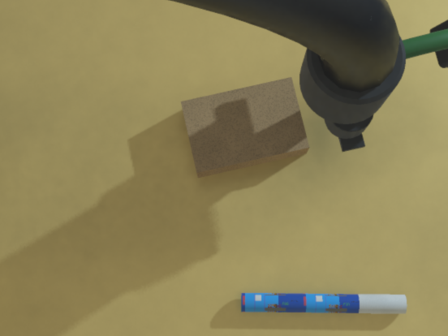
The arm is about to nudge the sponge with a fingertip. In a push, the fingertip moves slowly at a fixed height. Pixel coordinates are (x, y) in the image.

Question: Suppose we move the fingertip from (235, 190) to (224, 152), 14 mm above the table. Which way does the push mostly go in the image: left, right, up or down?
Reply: up

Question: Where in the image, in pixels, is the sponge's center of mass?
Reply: (244, 127)

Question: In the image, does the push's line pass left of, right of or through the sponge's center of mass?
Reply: Left of it

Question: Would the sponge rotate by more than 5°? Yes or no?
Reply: Yes
